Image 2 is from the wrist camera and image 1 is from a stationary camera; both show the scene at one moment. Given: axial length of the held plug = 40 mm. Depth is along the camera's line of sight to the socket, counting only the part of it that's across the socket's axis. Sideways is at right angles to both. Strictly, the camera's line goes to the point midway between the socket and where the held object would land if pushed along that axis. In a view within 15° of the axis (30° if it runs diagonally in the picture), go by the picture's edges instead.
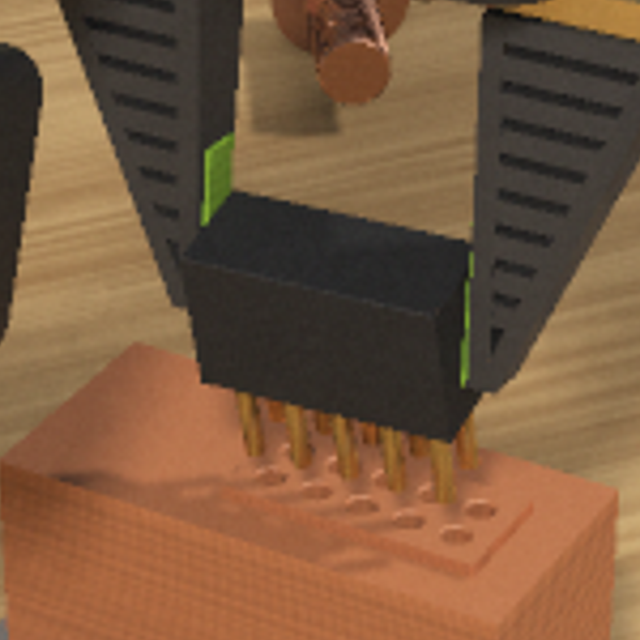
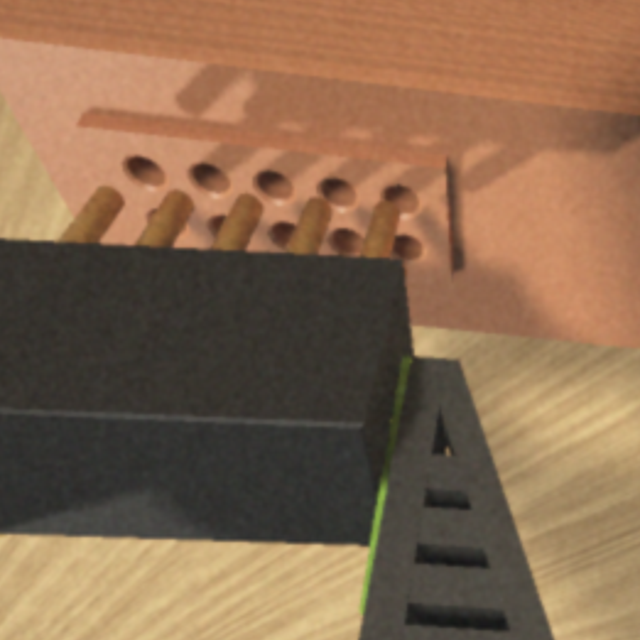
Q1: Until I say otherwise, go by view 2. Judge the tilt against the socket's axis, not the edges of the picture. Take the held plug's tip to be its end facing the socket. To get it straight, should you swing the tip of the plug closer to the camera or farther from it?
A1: closer
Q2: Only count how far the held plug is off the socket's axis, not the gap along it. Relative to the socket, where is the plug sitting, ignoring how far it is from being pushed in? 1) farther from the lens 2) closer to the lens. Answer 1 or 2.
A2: 2
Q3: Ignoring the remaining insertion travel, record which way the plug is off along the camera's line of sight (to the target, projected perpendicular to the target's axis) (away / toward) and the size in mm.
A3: Toward, 3.9 mm
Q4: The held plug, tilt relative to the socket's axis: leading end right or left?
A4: Right
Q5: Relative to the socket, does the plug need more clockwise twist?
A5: Yes.
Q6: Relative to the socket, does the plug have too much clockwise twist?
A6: No.
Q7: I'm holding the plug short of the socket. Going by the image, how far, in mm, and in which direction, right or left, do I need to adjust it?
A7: 1.7 mm, right
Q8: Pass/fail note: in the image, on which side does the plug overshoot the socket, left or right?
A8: Left
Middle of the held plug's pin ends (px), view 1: [361, 456]
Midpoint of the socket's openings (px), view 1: [375, 491]
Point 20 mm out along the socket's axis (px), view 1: [376, 381]
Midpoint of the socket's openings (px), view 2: [281, 213]
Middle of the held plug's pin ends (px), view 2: [258, 236]
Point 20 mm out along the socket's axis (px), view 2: [243, 329]
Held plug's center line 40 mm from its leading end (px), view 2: [143, 484]
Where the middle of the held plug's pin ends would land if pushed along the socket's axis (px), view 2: [275, 186]
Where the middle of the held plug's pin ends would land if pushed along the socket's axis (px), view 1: [360, 505]
